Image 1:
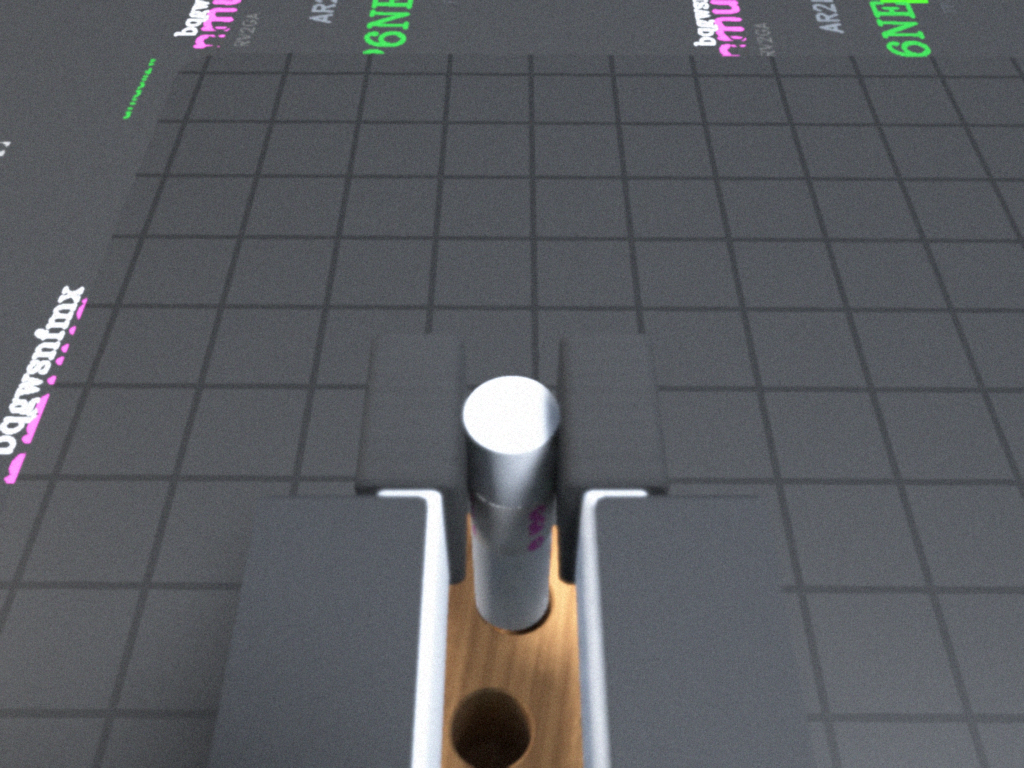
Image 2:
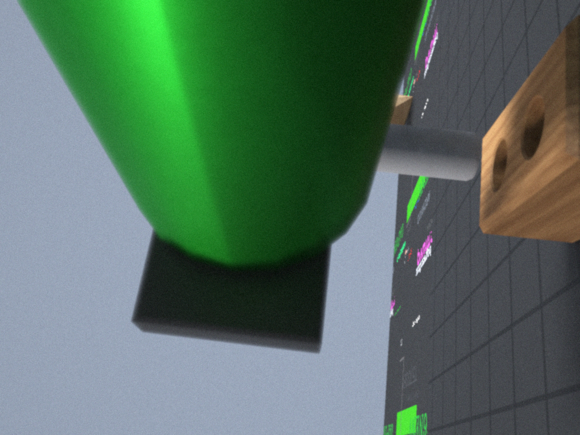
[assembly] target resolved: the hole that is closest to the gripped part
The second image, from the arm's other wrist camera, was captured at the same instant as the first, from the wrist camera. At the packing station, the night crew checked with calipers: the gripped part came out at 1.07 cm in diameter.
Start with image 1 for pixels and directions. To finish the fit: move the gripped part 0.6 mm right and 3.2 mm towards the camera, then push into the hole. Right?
Not yet. That move goes the wrong way. Shift the gripped part 0.6 mm right and 3.2 mm away from the camera. Then push it straight in.
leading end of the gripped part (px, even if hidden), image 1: [512, 599]
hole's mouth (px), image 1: [515, 600]
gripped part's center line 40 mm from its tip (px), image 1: [512, 440]
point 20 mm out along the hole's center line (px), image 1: [516, 530]
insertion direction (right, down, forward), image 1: [0.00, 0.65, 0.76]
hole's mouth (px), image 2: [498, 164]
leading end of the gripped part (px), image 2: [474, 157]
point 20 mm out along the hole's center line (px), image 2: [408, 156]
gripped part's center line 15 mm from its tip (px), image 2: [405, 149]
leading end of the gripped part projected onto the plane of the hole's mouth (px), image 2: [502, 159]
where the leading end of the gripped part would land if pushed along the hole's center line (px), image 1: [511, 619]
